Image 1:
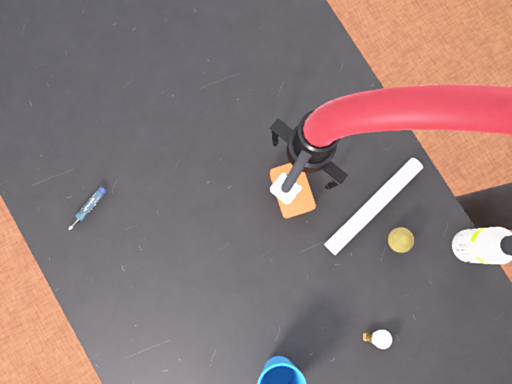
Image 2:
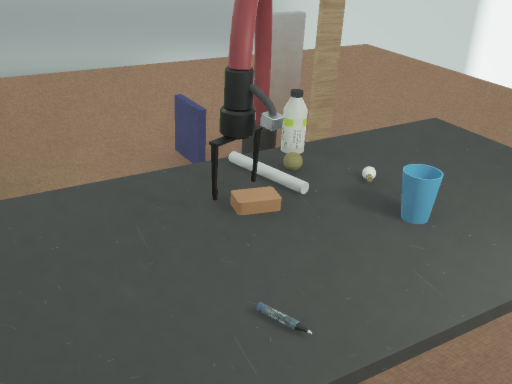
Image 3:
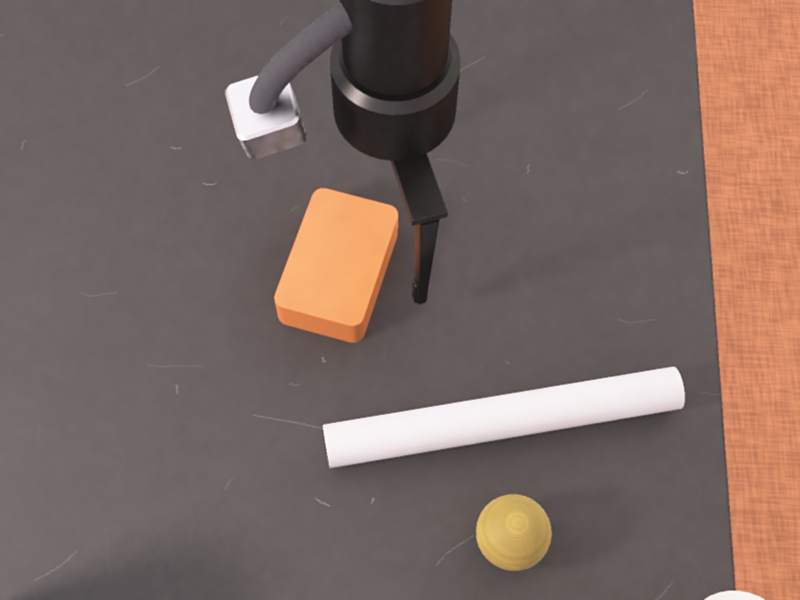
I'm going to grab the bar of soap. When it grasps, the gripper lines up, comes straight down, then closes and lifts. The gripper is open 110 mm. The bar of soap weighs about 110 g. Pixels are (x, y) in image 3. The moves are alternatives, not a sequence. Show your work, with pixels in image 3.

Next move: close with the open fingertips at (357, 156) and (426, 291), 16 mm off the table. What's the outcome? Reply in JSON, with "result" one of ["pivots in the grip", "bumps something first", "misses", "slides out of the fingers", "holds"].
Way in: clear.
The fingers overlap it by 10 mm from their tips.
They meet a corner or a slope.
That's too steep for friction to hold.
Answer: {"result": "slides out of the fingers"}

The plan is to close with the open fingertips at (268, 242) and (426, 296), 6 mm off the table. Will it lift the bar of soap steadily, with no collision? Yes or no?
Way in: clear.
The fingers overlap it by 20 mm from their tips.
Width at the pads: 57 mm
Once gripped, the pads press on it head-on.
Weight: about 110 g
Center of mass: (338, 264), 3 mm horizontally from the middle of where it's gripped
The pads can hold that.
Answer: Yes

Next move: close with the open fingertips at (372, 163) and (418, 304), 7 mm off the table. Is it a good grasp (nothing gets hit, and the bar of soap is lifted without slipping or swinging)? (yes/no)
Way in: clear.
The fingers overlap it by 19 mm from their tips.
They only catch its edge, so the first finger pushes it aside.
Answer: no

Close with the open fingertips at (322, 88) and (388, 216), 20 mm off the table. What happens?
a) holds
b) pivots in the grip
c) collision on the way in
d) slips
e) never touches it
Way in: a finger hits the bar of soap at (394, 211).
Answer: c

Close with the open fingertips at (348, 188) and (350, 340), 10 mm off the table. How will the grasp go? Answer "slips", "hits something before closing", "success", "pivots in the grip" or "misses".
Way in: clear.
The fingers overlap it by 16 mm from their tips.
Width at the pads: 93 mm
Once gripped, the pads press on it about 10° from head-on.
Weight: about 110 g
Center of mass: (338, 264), 8 mm horizontally from the middle of where it's gripped
The pads can hold that.
Answer: success
